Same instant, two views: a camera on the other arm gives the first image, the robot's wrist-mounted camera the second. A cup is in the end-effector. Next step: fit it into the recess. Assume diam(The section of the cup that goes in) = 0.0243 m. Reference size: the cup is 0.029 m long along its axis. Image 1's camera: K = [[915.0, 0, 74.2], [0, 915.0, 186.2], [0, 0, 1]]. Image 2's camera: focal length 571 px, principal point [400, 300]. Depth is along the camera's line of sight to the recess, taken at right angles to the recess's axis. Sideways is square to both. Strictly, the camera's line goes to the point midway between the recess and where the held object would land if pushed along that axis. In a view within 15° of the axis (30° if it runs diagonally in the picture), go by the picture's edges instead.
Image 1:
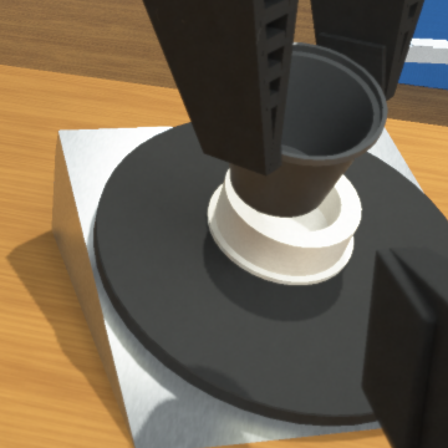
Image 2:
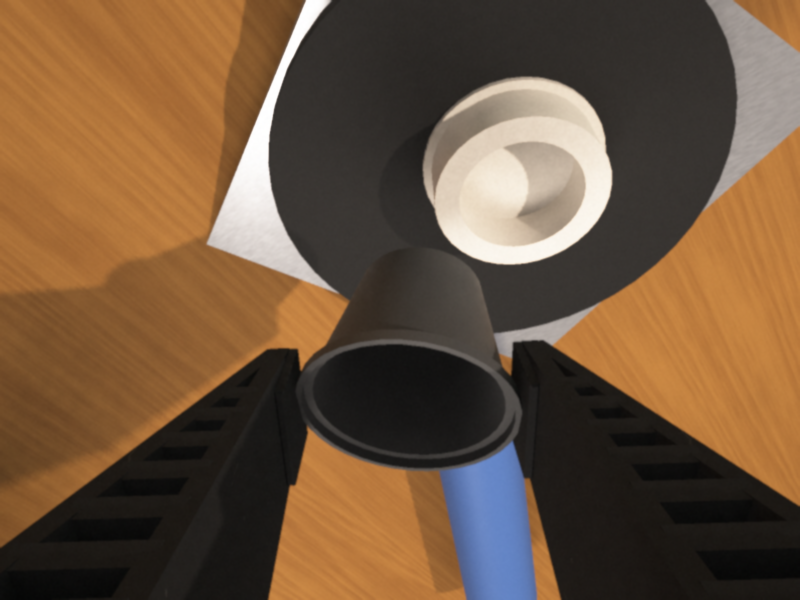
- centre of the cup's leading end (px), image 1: [278, 179]
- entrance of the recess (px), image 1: [293, 194]
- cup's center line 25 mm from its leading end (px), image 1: [299, 109]
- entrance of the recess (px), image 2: [521, 198]
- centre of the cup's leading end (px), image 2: [421, 293]
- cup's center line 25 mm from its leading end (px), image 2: [408, 395]
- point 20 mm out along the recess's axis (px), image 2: [538, 255]
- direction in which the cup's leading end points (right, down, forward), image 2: [0.11, -0.70, 0.70]
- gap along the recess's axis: 24.4 mm
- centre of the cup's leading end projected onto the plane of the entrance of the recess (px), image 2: [416, 220]
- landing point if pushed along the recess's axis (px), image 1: [252, 242]
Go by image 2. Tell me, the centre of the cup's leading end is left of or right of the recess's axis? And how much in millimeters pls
left, 24.4 mm
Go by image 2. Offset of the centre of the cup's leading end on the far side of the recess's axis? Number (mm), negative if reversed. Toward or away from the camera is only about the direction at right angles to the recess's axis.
0.6
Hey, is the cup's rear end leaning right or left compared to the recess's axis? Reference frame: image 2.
left
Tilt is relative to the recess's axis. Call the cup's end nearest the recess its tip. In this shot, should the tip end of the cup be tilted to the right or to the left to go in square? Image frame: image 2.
It should be tilted to the left.
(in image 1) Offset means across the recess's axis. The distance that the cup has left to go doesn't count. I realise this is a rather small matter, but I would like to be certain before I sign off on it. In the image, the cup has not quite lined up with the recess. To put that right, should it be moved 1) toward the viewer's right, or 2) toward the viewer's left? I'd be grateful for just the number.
1
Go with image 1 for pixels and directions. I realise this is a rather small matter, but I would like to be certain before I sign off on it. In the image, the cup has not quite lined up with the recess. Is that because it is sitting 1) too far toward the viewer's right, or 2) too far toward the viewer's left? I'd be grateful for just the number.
2
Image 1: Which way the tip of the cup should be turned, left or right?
It should be turned to the left.
